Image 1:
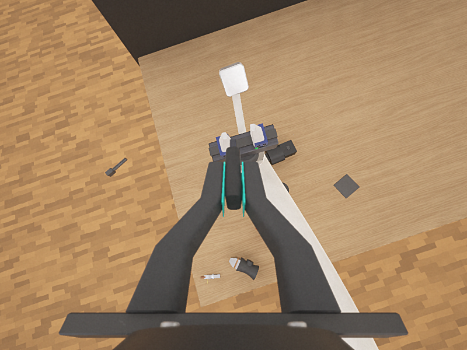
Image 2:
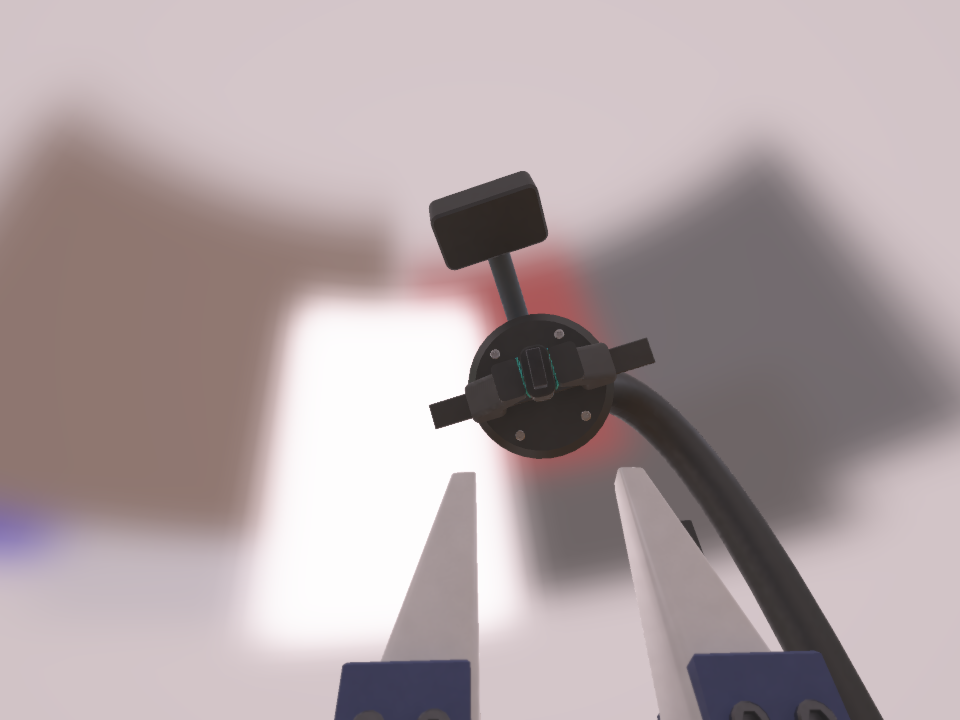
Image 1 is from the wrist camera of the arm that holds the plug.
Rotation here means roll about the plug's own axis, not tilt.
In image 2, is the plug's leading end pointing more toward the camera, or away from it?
toward
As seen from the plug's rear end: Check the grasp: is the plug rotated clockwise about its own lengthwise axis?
no
